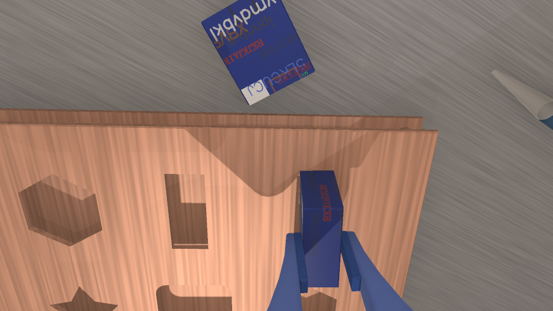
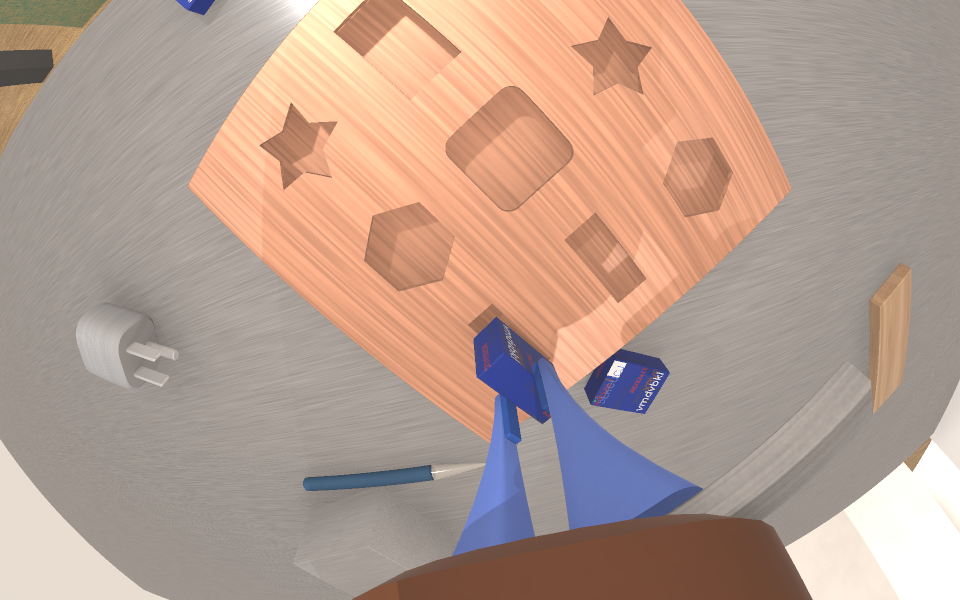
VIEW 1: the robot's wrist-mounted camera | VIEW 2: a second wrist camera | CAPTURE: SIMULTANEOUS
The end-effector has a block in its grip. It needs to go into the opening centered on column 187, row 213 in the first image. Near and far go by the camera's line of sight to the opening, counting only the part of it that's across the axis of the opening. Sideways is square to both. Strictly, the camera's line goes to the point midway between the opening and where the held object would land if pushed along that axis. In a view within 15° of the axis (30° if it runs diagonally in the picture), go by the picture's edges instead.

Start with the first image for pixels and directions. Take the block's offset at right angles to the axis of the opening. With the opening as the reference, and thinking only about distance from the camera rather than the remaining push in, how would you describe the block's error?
Closer to the camera than the target
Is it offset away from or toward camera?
Toward
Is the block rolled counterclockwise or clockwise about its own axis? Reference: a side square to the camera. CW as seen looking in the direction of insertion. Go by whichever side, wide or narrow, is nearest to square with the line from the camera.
clockwise
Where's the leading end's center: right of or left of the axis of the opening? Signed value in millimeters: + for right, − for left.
40.6
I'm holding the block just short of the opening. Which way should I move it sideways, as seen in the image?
Left.
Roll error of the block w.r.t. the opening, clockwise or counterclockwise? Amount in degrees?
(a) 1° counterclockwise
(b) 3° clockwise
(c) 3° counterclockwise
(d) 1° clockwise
c
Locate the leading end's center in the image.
(315, 206)
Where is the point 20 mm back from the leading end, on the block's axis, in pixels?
(321, 246)
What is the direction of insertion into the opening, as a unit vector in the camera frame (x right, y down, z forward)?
[-0.03, -0.41, 0.91]
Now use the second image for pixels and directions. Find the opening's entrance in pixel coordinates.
(607, 260)
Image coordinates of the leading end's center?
(514, 351)
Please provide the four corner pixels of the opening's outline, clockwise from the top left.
(564, 240), (595, 212), (646, 278), (618, 303)
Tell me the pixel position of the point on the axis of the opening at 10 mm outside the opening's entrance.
(619, 271)
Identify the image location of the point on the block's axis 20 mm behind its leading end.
(524, 388)
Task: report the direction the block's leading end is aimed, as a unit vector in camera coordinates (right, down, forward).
[-0.06, -0.39, 0.92]
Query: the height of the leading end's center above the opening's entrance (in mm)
0.4 mm
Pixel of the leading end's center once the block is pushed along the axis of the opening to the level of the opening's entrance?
(514, 350)
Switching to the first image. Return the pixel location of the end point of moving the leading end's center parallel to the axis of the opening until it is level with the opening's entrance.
(315, 206)
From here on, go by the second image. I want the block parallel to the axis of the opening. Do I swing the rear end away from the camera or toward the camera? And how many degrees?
away, 1°
